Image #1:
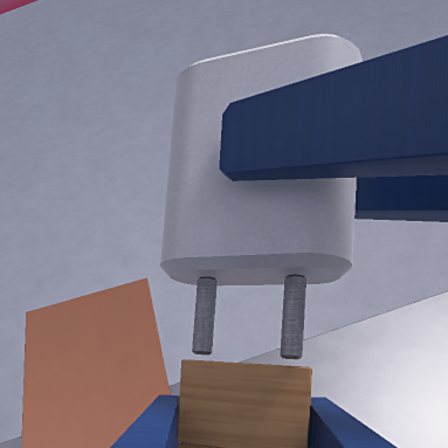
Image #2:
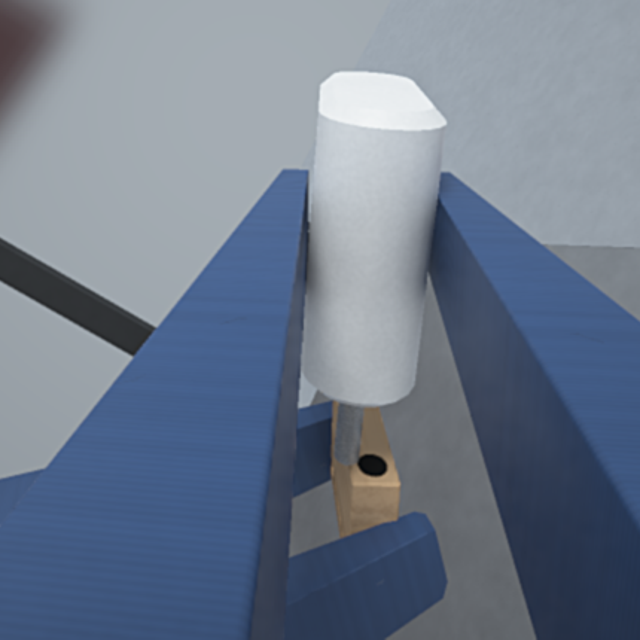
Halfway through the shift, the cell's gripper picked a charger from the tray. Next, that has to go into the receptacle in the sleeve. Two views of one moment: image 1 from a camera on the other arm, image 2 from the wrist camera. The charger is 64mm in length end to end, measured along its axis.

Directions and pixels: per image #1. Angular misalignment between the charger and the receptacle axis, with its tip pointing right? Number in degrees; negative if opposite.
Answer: -1
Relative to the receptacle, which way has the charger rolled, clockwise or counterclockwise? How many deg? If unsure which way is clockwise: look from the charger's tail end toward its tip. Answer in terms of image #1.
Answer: clockwise, 6°
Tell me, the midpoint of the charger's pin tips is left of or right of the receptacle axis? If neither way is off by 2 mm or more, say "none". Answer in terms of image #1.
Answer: none
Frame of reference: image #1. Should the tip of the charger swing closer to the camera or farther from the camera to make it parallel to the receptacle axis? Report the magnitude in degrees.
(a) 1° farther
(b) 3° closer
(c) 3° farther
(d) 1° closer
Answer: c
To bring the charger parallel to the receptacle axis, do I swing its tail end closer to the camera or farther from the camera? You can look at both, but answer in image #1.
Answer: closer
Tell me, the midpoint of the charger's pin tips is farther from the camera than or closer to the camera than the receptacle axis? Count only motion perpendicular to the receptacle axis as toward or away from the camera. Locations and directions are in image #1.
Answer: closer
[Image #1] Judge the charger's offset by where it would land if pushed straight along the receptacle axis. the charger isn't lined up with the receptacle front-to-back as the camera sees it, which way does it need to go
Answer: back, away from the camera
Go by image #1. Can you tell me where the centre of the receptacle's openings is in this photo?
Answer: x=246, y=363
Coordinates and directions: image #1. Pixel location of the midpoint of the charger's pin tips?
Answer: x=244, y=356
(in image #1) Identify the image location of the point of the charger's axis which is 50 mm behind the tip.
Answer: x=259, y=129
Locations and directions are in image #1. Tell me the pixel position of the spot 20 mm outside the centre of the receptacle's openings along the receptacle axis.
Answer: x=251, y=271
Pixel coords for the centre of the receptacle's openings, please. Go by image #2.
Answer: x=363, y=426
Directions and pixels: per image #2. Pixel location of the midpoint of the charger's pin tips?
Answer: x=344, y=419
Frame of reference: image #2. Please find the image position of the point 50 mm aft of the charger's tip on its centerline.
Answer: x=369, y=167
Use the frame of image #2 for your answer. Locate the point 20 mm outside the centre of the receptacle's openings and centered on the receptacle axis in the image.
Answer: x=367, y=330
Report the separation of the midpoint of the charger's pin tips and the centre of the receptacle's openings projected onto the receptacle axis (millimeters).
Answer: 1.4 mm
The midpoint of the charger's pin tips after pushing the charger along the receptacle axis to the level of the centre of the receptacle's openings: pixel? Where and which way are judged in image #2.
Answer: x=344, y=426
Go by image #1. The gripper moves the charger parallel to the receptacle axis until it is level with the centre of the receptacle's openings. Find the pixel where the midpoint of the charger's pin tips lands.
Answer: x=244, y=362
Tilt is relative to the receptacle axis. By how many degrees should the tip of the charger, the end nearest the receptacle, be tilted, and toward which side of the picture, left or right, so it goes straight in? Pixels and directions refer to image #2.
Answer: 3° to the right
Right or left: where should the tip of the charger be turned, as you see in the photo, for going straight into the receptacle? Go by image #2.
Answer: right
